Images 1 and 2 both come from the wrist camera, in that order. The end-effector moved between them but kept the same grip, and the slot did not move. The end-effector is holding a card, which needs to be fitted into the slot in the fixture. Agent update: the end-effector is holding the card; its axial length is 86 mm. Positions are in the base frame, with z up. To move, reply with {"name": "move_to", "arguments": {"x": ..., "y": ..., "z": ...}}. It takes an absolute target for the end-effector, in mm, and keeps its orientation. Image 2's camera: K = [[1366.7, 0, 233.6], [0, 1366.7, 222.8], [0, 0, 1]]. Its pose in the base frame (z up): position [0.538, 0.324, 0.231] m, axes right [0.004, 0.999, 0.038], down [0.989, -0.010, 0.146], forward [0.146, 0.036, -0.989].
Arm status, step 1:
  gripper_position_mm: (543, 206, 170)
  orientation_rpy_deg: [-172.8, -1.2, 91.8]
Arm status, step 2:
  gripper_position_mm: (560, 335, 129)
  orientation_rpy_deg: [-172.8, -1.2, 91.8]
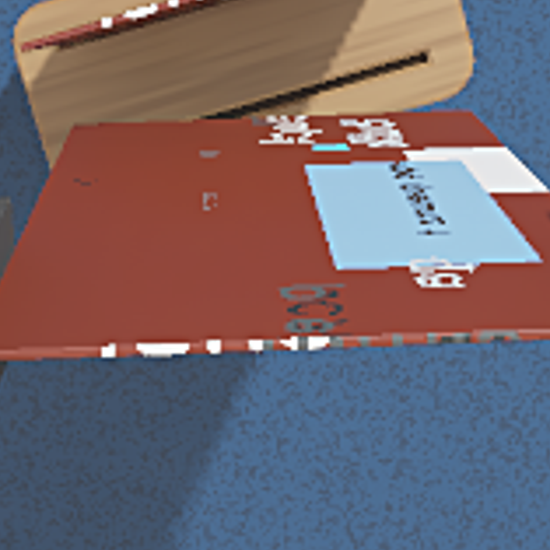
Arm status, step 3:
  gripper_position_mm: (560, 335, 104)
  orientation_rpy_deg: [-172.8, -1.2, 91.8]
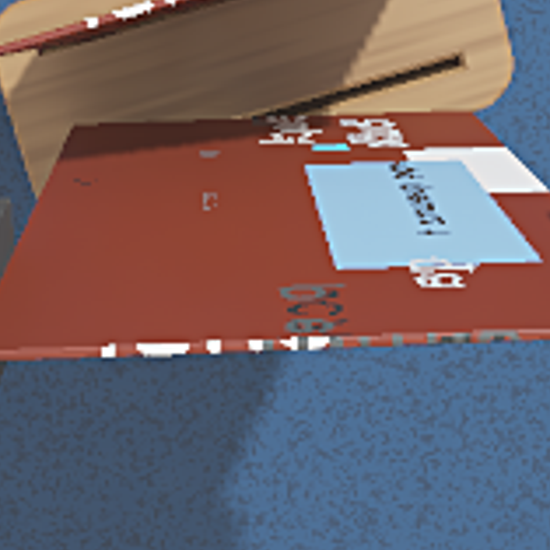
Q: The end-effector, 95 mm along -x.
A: {"name": "move_to", "arguments": {"x": 465, "y": 335, "z": 104}}
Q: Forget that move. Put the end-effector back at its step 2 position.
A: {"name": "move_to", "arguments": {"x": 560, "y": 335, "z": 129}}
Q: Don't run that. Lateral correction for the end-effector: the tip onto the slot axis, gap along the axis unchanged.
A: {"name": "move_to", "arguments": {"x": 560, "y": 335, "z": 104}}
